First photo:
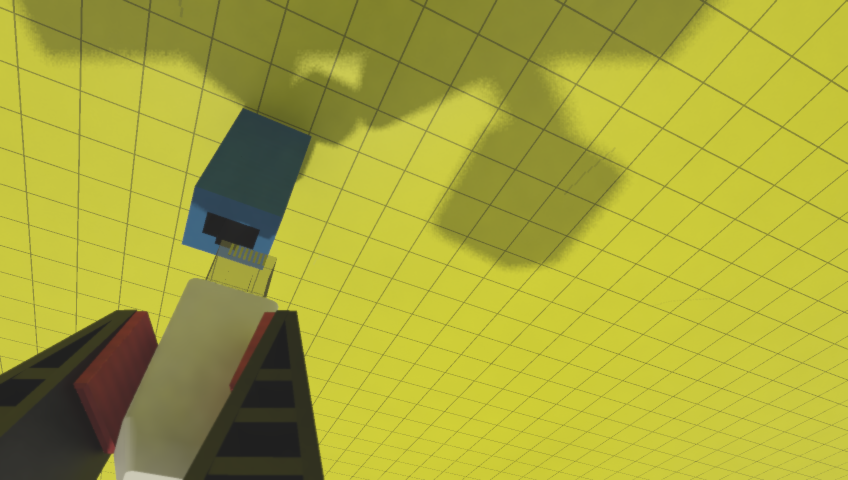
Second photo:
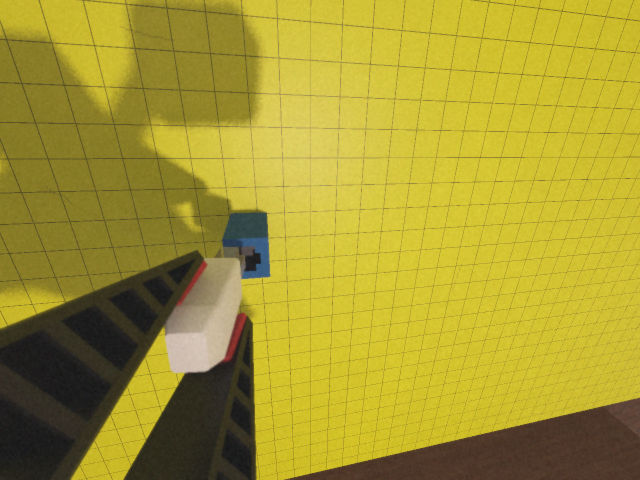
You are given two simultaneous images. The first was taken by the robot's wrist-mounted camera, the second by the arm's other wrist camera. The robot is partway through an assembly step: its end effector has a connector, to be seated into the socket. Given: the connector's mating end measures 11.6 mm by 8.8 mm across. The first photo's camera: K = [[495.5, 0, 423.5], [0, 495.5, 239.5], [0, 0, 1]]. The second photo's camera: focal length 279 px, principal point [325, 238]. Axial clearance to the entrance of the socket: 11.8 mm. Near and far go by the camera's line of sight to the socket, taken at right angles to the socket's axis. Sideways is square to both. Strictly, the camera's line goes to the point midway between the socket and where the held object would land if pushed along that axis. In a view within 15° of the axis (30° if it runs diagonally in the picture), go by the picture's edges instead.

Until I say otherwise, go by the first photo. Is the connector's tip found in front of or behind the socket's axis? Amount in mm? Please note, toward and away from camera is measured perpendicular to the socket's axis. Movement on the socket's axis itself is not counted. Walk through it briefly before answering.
The first photo: tip at [246, 259], socket at [231, 231]
The second photo: tip at [230, 260], socket at [247, 259]
Let g be the gap along the axis, d the offset away from the first photo's camera, and s the offset to the right in the first photo
s ≈ 5.3 mm
In the first photo it looks 4.3 mm out along the axis: 0.71 g + 0.71 d - 0.02 s = 4.3
In the second photo it looks -6.1 mm across the axis (right is positive): 1.0 d - 0.1 s = -6.1
Solving: g = 11.8 mm, d = -5.6 mm
Answer: 5.6 mm in front

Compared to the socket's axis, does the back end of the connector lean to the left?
no

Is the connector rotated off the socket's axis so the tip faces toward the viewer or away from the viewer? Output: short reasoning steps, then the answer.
If it were straight, the connector would be seen about 47° from end-on
It's seen about 42° from end-on
Its back end leans 47 - 42 = 5° toward the viewer, so its tip points away from the viewer
Answer: away
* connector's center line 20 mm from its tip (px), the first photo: [221, 329]
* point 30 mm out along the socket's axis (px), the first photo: [183, 333]
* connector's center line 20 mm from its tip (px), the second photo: [218, 286]
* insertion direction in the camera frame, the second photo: [-0.21, -0.38, 0.90]
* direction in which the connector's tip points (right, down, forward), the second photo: [-0.12, -0.35, 0.93]
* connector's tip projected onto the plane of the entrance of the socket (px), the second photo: [233, 248]
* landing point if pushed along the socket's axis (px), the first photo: [260, 224]
